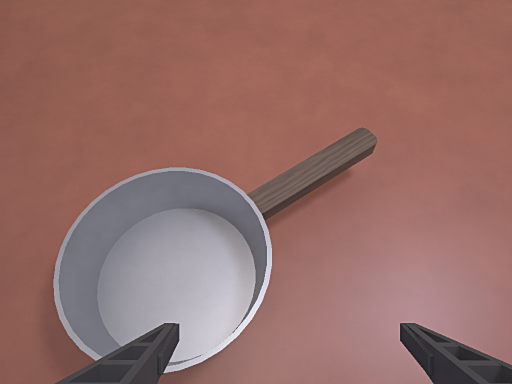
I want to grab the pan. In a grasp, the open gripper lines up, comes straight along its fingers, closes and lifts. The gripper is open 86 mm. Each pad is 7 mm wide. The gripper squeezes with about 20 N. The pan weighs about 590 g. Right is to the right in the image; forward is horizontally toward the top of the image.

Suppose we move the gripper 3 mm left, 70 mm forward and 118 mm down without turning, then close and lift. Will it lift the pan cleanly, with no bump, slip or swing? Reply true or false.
false

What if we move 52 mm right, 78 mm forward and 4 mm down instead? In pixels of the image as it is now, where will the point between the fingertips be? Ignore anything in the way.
(383, 171)

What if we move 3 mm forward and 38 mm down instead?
(284, 342)

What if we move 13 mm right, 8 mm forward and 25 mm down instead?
(314, 325)

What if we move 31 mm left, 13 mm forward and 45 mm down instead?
(221, 322)
